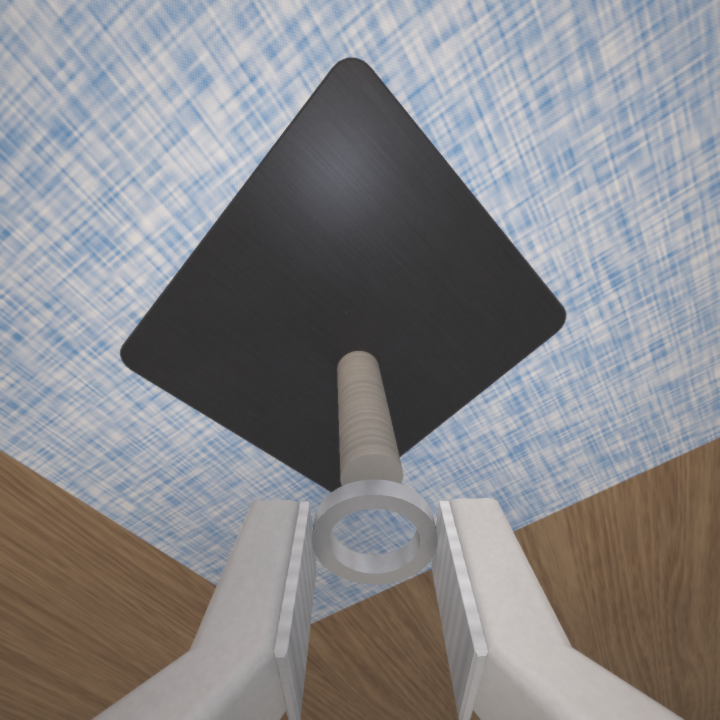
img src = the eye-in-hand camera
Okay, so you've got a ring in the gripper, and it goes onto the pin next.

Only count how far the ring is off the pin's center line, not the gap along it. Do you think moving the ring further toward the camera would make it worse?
Yes
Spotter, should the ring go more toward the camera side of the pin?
No
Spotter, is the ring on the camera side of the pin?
Yes
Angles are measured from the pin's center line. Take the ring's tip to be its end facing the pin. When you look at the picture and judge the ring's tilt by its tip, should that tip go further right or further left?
The tip should go further left.
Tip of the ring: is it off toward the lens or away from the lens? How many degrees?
Away from the lens, 4.8°
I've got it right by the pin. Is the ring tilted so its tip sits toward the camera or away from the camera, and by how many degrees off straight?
Tip away from the camera, 4.8°
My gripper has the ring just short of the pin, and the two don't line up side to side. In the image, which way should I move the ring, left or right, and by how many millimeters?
Right, 0.8 mm
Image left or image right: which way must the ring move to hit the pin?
Image right
